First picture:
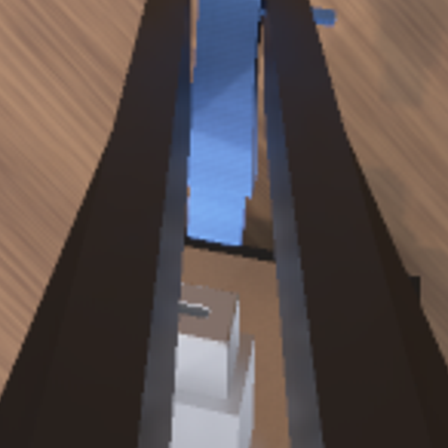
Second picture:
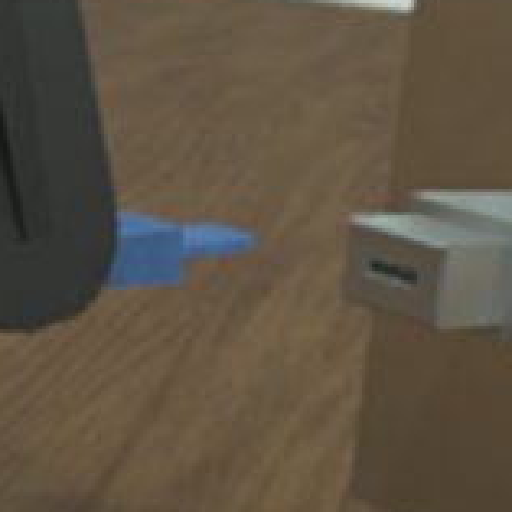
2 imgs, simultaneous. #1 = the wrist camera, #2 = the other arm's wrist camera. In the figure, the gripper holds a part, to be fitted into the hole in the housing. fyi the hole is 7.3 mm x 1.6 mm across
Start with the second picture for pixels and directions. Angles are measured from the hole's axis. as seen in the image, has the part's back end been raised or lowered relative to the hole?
it's been lowered.
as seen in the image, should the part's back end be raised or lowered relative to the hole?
it should be raised.
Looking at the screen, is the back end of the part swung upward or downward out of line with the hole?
downward
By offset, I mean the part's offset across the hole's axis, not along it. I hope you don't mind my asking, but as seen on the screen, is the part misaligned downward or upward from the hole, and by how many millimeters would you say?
Upward, 4.4 mm
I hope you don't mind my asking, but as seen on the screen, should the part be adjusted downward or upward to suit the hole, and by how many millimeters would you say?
Downward, 4.4 mm
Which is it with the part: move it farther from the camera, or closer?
Move it closer to the camera, 4.3 mm.
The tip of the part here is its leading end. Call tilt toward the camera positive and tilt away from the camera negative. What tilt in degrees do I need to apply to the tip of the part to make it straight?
-3°
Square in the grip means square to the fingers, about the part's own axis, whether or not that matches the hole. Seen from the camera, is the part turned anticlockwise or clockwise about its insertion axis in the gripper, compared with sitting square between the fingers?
Clockwise
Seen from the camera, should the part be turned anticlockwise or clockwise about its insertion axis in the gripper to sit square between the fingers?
Anticlockwise
